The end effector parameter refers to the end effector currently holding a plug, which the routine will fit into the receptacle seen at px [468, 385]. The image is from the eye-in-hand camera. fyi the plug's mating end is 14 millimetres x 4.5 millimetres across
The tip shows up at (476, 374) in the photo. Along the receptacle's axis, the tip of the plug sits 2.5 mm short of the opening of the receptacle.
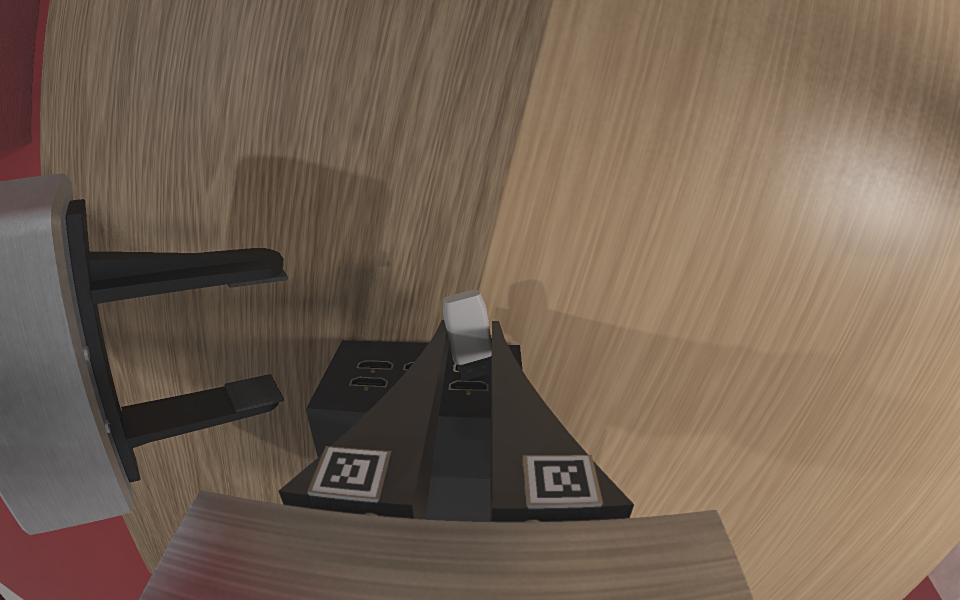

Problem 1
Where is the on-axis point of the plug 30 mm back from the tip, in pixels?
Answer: (464, 311)

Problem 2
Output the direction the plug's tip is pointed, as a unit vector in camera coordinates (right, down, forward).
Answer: [0.15, 0.88, 0.44]

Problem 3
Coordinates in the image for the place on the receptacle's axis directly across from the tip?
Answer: (468, 380)

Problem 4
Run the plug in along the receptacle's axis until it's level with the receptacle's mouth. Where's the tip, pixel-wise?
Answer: (476, 379)

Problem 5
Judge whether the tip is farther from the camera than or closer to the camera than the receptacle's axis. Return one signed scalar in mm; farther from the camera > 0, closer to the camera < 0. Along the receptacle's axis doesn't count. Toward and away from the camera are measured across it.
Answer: 4.5

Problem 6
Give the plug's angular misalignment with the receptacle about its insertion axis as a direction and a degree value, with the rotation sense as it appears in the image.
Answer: anticlockwise 17 deg

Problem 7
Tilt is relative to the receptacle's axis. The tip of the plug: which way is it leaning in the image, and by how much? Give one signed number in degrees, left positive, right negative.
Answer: -9°

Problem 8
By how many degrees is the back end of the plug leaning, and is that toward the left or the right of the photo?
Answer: 9°, toward the left.
